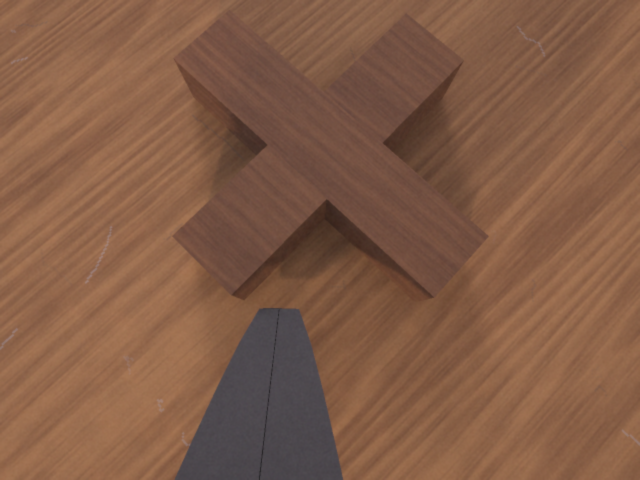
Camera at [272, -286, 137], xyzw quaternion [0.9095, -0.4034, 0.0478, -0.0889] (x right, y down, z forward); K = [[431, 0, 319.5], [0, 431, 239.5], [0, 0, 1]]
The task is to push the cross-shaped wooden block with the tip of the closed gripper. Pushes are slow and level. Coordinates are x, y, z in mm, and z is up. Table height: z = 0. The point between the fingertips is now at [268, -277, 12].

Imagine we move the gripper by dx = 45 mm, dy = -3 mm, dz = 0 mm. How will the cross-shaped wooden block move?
It slides, and turns counterclockwise by about 15° (seen from above).

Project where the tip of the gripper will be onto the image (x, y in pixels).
[390, 211]

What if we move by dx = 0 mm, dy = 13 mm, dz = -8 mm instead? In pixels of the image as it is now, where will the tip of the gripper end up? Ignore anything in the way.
[251, 289]
